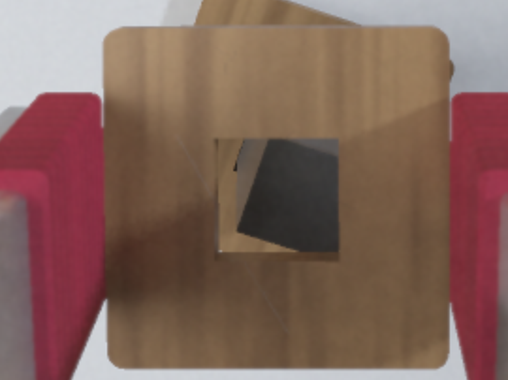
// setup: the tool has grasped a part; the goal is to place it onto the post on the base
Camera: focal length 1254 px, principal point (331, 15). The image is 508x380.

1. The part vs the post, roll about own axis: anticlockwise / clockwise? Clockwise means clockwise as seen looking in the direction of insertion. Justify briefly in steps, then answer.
Across its leading end, its midline runs from (112, 192) to (446, 192)
Matched to the post, that would run from (121, 137) to (436, 247)
So it's rolled about 19° anticlockwise
=> anticlockwise
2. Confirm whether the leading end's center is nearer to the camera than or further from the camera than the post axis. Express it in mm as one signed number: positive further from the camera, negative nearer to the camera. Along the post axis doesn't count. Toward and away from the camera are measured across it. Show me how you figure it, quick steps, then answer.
Leading end at (279, 192), post at (302, 199)
Gap along the axis ≈ 9.7 mm
Pushed straight on, it lands at (276, 167)
Its miss has a component of 35.0 px nearer to the camera
Scale that way ≈ 8.66 px/mm
Offset = 35.0 / 8.66 = 4.0 mm
=> -4.0
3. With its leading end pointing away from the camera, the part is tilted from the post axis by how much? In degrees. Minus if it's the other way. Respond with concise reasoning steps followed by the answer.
Leading end at (279, 192)
10 mm back along its center line: (272, 212)
If it were straight, that would be at (282, 221)
The difference has a component of 9.4 px nearer to the camera
At about 10.05 px/mm, that's 9.4 / 10.05 = 0.9 mm
Its rear end leans asin(0.9 / 10) = 5° that way, so its leading end points further from the camera
=> 5
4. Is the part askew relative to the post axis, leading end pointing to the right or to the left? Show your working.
Leading end at (279, 192)
10 mm back along its center line: (272, 212)
If it were straight, that would be at (282, 221)
The difference has a component of 8.2 px to the left
At about 10.42 px/mm, that's 8.2 / 10.42 = 0.8 mm
Its rear end leans asin(0.8 / 10) = 5° that way, so its leading end points to the right
=> right
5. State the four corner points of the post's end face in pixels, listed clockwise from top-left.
(269, 134), (369, 167), (334, 262), (235, 231)
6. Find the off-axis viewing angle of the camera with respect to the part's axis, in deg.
12°
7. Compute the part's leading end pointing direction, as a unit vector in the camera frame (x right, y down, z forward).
[0.02, -0.06, 1.00]
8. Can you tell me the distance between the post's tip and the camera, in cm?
14.2 cm
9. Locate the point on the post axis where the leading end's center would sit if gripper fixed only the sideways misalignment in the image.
(306, 226)
